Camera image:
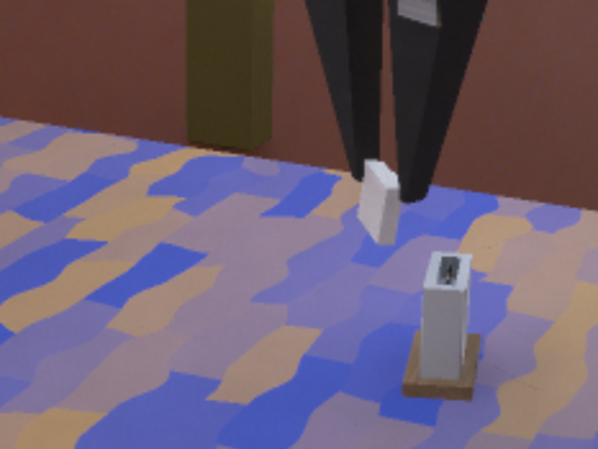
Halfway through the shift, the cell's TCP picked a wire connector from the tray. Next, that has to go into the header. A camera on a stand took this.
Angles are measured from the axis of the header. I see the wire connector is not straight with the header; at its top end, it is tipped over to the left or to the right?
It is tipped to the right.
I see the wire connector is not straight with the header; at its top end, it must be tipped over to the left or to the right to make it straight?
It must be tipped to the left.
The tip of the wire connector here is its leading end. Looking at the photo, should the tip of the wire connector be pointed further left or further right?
It should be pointed further right.
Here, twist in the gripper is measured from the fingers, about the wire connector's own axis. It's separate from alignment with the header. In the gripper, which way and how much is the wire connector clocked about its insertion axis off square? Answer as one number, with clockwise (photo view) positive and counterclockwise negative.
16°
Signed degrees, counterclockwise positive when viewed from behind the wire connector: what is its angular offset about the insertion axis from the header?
+25
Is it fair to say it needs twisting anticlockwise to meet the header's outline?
No
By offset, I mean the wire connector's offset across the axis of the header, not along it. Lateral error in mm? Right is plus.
-21.6 mm
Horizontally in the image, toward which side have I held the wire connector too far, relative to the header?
The left.
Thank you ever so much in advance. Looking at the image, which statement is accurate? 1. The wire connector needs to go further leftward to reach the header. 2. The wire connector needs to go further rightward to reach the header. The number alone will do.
2
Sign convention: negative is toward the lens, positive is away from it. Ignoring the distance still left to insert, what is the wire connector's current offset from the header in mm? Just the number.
2.9
